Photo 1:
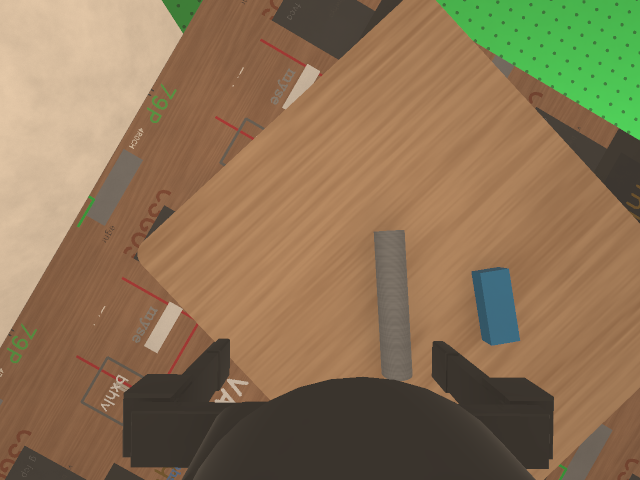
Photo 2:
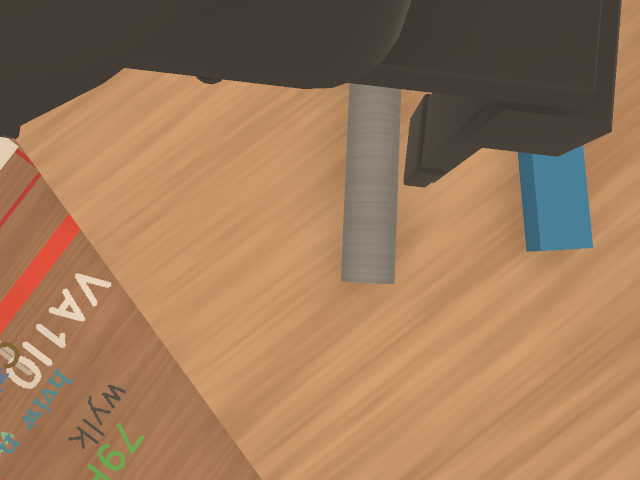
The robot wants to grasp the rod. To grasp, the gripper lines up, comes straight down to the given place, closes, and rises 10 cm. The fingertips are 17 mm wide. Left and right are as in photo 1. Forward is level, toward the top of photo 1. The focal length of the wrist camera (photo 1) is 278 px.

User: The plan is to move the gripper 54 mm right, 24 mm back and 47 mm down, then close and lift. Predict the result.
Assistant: The fingers miss it, and close on air.

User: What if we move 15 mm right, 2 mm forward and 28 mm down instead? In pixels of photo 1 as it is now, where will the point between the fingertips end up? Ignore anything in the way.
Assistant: [352, 336]

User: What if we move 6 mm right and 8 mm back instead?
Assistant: [342, 372]
